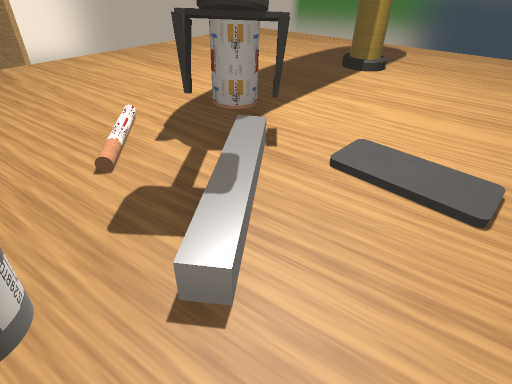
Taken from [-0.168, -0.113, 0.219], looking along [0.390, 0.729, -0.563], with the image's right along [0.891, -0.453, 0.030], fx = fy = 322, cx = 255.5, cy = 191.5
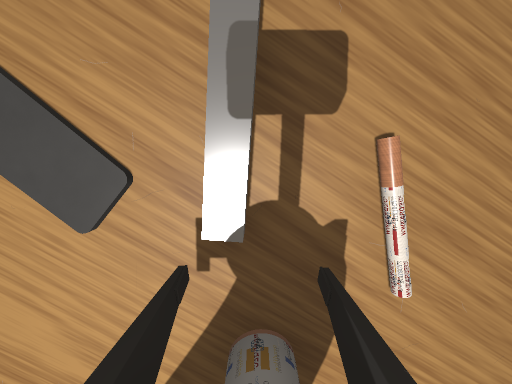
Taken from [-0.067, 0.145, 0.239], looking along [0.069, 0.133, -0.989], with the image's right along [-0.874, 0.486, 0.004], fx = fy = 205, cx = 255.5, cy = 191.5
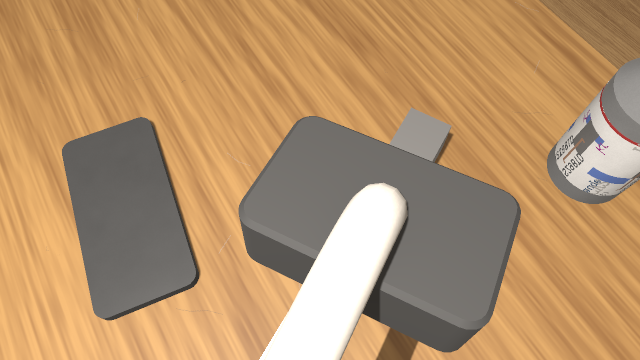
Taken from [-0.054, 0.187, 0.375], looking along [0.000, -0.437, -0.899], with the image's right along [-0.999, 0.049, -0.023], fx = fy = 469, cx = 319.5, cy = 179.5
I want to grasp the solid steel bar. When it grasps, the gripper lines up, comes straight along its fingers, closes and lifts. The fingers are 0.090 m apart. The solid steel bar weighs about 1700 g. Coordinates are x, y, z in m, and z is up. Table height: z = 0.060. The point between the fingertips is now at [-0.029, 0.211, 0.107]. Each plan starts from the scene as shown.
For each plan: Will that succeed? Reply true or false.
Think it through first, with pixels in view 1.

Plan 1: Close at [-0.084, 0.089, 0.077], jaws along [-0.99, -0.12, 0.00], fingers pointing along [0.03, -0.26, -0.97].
Open fingertips: [177, 201] and [274, 169]
Their height above the table: 0.017 m
Way in: clear.
The fingers overlap it by 0.016 m from their tips.
They meet a corner or a slope.
That's too steep for friction to hold.
Answer: false

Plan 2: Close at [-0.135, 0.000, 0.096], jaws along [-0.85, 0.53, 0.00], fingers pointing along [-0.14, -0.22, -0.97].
Open fingertips: [119, 254] and [292, 270]
Their height above the table: 0.036 m
Way in: clear.
Between the pads: nothing. They close 0.003 m short of it.
Answer: false
